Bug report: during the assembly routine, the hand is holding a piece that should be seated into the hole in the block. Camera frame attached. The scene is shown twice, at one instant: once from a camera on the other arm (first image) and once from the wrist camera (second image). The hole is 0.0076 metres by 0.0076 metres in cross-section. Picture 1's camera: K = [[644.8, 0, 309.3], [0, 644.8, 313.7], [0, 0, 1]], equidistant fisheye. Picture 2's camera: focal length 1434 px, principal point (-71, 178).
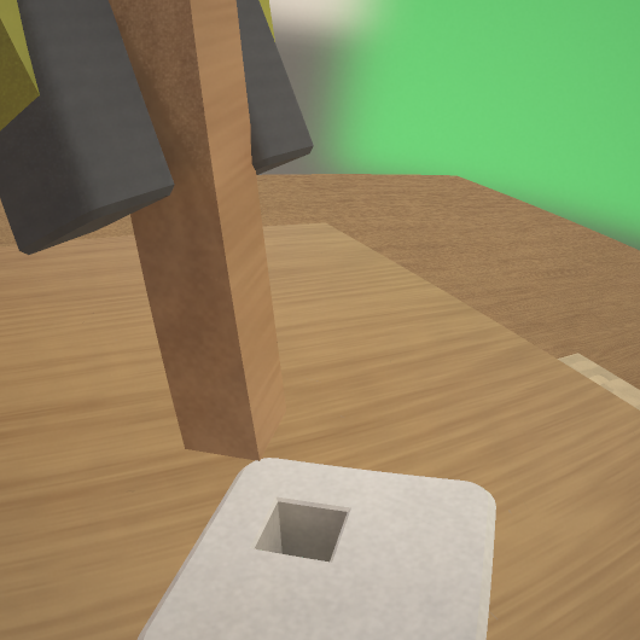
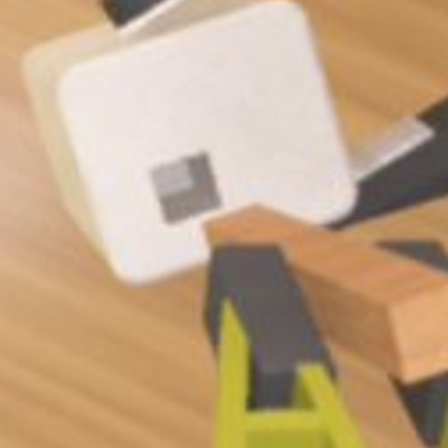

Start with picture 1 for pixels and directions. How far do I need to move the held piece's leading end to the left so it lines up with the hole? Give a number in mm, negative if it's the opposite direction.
-5.4
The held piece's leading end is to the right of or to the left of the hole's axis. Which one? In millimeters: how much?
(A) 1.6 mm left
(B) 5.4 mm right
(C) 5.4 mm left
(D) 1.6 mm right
C
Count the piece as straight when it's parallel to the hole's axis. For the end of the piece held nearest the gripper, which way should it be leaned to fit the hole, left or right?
right
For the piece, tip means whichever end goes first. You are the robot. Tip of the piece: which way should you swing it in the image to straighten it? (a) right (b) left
b
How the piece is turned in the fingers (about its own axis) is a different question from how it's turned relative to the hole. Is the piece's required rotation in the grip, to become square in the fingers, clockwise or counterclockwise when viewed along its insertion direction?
Clockwise
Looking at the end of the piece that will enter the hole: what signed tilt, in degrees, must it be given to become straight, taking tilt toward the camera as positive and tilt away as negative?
5.8°
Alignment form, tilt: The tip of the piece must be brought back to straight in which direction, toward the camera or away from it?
The tip must be brought back 5.8° toward the camera.
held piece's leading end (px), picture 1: (237, 431)
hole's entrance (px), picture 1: (302, 527)
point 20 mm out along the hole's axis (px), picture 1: (291, 350)
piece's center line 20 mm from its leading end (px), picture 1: (199, 223)
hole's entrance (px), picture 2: (187, 189)
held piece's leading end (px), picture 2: (235, 239)
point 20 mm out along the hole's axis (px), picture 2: (224, 215)
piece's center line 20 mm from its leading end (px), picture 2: (303, 271)
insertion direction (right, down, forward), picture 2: [-0.03, -0.14, 0.99]
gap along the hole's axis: 12.2 mm
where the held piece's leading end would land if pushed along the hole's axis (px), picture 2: (212, 222)
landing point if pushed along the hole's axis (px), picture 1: (248, 530)
